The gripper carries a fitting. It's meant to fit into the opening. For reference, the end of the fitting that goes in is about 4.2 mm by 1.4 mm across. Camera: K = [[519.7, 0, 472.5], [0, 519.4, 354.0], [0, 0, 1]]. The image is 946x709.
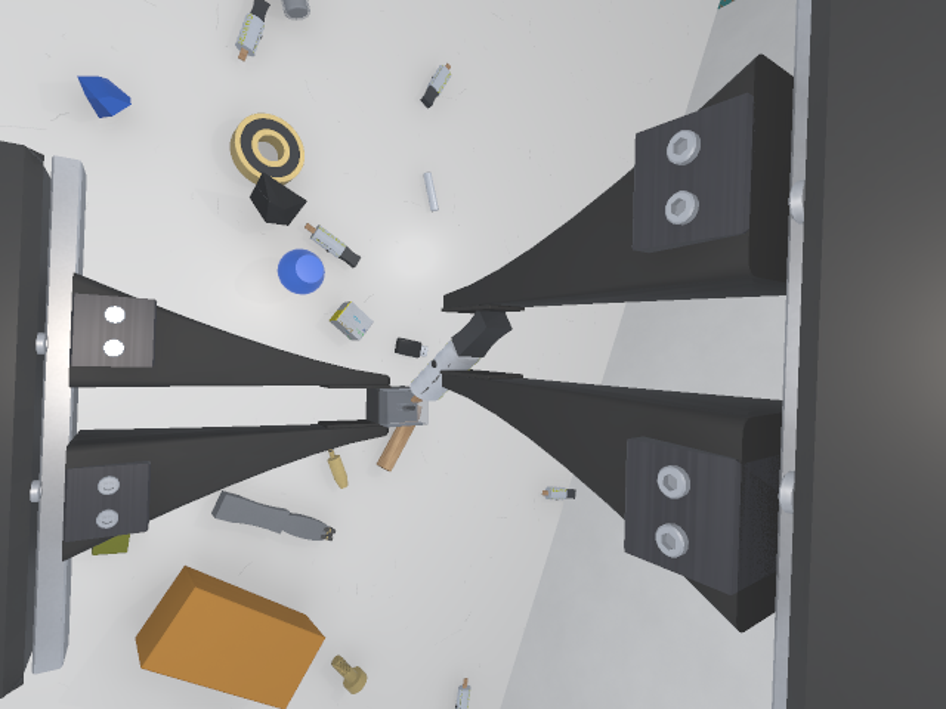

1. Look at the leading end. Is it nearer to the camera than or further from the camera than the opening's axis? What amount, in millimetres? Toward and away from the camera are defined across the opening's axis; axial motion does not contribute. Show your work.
Leading end at (416, 400), opening at (409, 408)
Gap along the axis ≈ 8.5 mm
Pushed straight in, it lands at (406, 398)
Its miss has a component of 5.3 px nearer to the camera
Scale that way ≈ 2.91 px/mm
Offset = 5.3 / 2.91 = 1.8 mm
Answer: 1.8 mm nearer
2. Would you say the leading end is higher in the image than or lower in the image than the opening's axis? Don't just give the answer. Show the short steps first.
Leading end at (416, 400), opening at (409, 408)
Gap along the axis ≈ 8.5 mm
Pushed straight in, it lands at (406, 398)
Its miss has a component of 9.2 px toward the top of the picture
Scale that way ≈ 3.15 px/mm
Offset = 9.2 / 3.15 = 2.9 mm
Answer: higher
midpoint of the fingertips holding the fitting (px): (457, 341)
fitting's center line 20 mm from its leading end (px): (450, 365)
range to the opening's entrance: 16.9 cm
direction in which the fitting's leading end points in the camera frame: [-0.55, 0.55, 0.64]
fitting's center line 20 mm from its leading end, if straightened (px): (445, 406)
